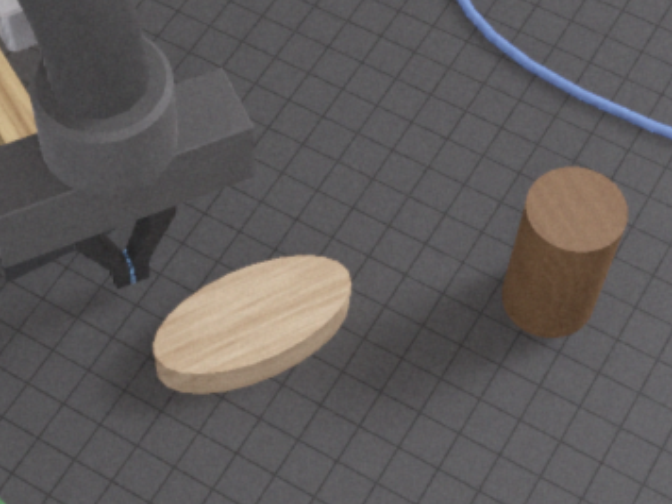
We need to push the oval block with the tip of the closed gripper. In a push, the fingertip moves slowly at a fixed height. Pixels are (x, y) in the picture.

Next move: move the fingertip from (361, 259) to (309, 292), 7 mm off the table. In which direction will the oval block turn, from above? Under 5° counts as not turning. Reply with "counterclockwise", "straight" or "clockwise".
straight
